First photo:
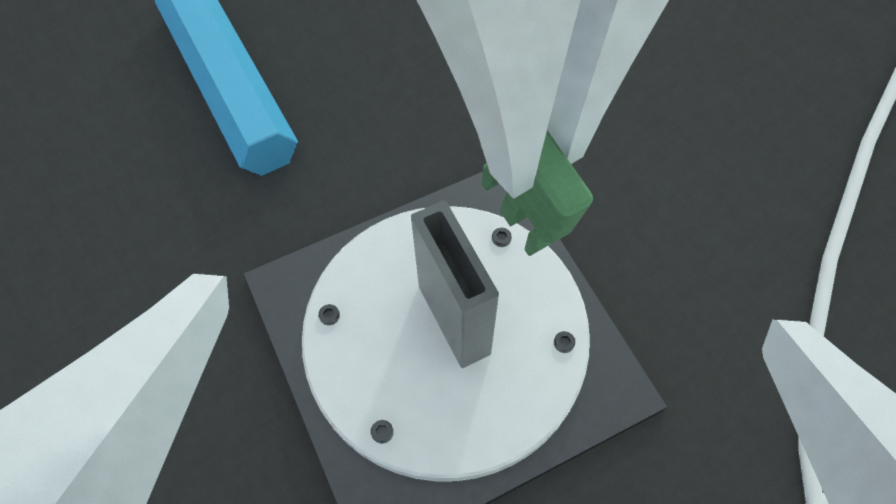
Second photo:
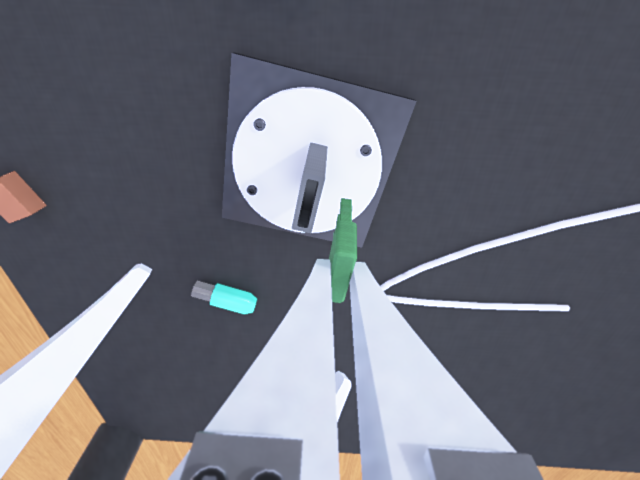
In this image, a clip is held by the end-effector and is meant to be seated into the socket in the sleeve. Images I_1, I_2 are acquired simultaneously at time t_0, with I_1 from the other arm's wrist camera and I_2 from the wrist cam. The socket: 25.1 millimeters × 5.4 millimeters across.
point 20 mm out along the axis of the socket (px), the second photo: (303, 227)
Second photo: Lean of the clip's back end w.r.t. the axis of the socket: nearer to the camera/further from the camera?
further
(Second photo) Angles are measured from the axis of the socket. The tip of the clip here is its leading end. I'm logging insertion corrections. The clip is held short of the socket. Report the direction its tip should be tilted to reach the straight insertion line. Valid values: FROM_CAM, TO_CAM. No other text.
FROM_CAM
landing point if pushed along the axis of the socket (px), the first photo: (511, 226)
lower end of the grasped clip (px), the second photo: (342, 218)
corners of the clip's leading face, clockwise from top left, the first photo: (480, 183), (497, 174), (545, 247), (528, 256)
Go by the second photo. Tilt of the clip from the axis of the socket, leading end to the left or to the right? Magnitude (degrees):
right, 1.3°
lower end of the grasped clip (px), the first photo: (512, 214)
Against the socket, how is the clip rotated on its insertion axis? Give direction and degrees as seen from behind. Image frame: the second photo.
Anticlockwise 5.1°
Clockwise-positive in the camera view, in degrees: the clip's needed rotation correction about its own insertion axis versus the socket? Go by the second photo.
5.1°
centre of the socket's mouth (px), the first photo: (453, 253)
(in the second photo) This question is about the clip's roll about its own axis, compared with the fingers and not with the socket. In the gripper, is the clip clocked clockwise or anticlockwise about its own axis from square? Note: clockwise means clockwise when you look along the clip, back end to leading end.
clockwise
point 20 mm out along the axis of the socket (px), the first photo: (453, 213)
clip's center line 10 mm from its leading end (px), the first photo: (519, 199)
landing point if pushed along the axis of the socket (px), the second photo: (342, 211)
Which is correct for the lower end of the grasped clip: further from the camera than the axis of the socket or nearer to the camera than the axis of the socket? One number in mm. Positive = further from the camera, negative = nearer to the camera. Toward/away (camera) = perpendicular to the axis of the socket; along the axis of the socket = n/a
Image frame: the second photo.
2.4
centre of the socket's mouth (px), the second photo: (307, 204)
